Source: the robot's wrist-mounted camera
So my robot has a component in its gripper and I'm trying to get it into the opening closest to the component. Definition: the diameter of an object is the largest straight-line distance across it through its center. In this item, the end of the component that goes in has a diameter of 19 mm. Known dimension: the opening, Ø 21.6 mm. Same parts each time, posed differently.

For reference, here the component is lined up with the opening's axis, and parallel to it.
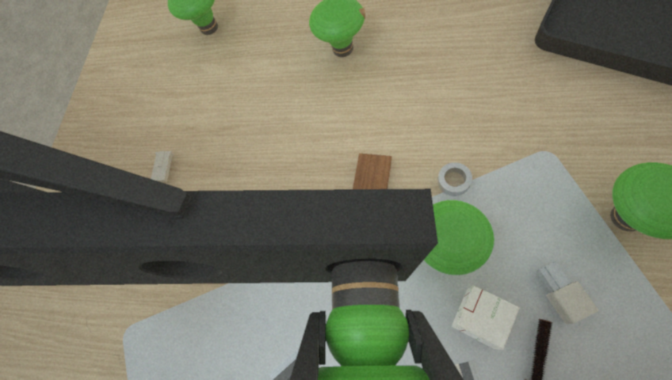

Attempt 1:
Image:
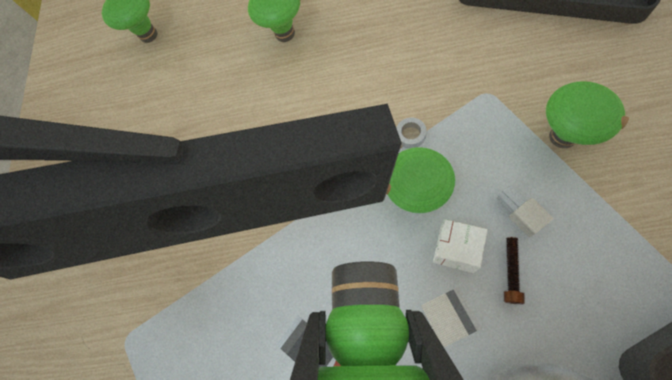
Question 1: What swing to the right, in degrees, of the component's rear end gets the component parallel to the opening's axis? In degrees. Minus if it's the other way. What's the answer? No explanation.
12
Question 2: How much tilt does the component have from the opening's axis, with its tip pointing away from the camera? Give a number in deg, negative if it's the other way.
2
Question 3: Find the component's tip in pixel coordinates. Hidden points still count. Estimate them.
(363, 269)
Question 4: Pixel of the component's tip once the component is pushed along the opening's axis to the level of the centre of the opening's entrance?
(341, 182)
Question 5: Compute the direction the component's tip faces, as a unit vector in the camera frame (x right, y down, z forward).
[-0.01, -0.90, 0.43]
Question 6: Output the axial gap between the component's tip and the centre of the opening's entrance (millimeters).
28.9 mm

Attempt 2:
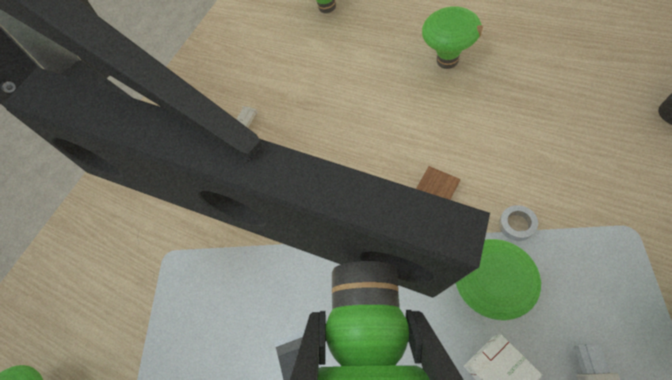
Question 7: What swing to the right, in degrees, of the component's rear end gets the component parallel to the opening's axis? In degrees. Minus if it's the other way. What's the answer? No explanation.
-21
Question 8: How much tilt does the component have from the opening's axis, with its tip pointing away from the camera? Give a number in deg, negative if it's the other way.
-1
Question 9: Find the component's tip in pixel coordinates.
(363, 269)
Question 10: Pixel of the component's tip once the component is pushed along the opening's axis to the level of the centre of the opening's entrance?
(367, 258)
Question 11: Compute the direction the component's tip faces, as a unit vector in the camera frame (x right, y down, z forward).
[-0.01, -0.90, 0.43]
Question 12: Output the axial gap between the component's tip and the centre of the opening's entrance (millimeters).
3.4 mm

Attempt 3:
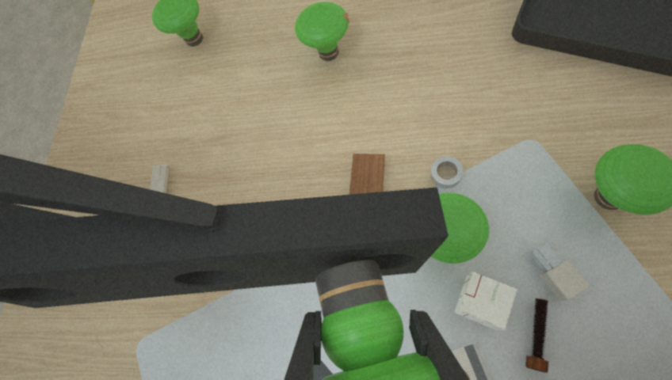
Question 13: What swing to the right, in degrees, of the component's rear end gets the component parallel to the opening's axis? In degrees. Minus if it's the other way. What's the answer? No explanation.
-8
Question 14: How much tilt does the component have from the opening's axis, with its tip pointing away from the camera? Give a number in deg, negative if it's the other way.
-1
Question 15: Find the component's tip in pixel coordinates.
(346, 270)
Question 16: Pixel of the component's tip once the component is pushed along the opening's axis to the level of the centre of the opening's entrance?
(345, 259)
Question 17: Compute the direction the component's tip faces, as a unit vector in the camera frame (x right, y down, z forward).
[-0.24, -0.88, 0.40]
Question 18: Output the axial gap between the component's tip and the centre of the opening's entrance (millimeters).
3.2 mm

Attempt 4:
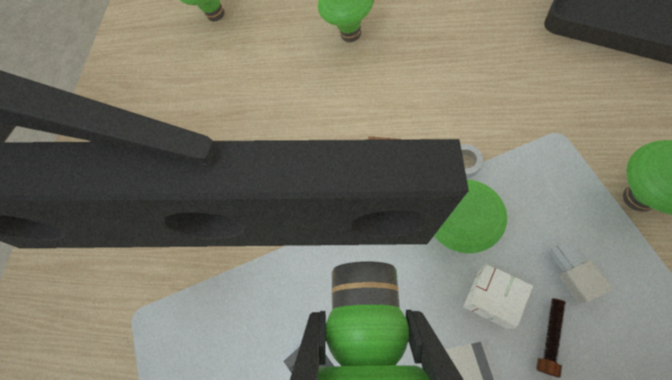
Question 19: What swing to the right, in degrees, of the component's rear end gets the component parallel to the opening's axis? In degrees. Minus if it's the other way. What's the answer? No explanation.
0
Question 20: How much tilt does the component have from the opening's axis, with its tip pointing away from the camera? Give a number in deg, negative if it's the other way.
0
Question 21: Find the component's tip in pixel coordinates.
(363, 269)
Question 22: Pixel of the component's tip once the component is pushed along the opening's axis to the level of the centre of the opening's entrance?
(362, 233)
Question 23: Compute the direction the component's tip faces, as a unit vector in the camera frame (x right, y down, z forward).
[-0.01, -0.90, 0.43]
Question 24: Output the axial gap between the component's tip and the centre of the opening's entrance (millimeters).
11.1 mm

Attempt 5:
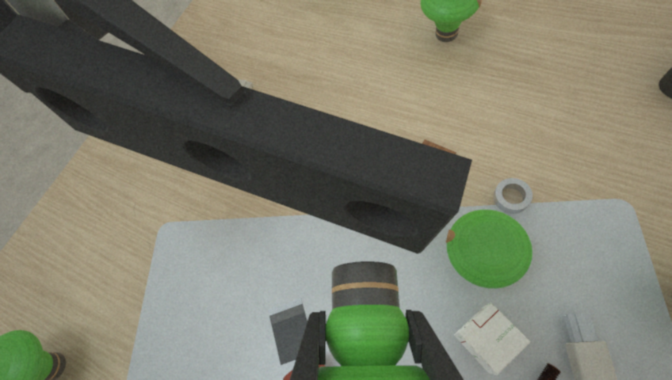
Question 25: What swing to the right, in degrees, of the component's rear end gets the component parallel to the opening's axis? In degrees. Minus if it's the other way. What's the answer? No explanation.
-21
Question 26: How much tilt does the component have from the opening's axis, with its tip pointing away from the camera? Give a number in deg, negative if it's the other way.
2
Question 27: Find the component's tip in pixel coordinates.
(363, 269)
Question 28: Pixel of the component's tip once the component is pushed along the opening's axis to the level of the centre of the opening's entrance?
(378, 226)
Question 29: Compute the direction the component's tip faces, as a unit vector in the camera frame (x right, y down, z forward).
[-0.01, -0.90, 0.43]
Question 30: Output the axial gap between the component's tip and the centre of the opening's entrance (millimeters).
14.0 mm

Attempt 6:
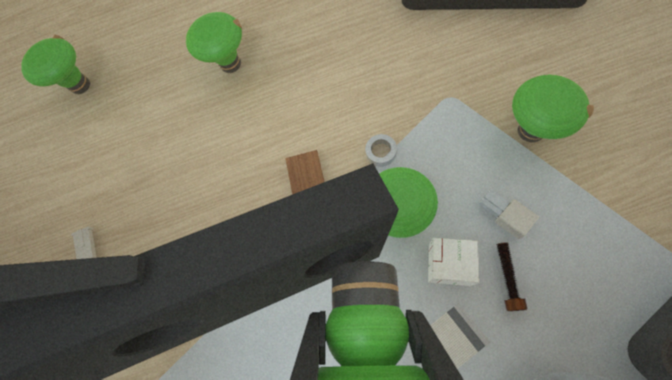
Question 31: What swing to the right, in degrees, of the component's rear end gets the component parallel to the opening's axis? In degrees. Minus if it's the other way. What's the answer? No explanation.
23
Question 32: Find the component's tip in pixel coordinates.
(363, 269)
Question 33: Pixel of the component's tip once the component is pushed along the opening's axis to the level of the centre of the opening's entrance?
(356, 252)
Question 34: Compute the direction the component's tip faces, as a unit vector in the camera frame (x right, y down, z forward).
[-0.01, -0.90, 0.43]
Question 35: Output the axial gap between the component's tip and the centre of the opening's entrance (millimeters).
5.3 mm

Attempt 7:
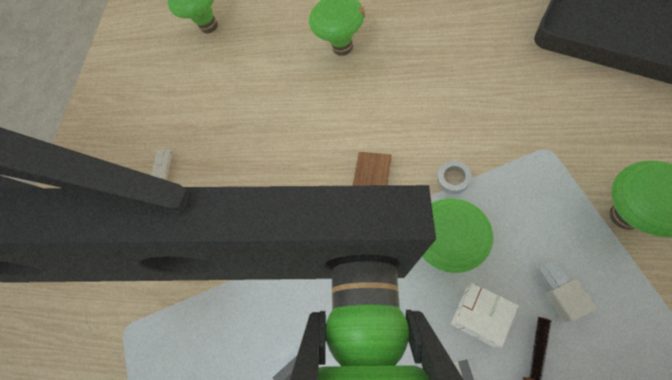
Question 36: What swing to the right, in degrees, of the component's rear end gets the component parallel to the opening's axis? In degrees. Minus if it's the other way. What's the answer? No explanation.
0
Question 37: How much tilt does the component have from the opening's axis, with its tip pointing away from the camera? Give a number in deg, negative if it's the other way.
0
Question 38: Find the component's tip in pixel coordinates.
(364, 269)
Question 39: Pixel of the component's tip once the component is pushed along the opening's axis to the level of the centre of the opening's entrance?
(363, 264)
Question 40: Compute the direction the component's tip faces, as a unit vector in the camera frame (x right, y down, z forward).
[-0.01, -0.91, 0.42]
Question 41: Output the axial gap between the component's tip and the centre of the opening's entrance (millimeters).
1.2 mm
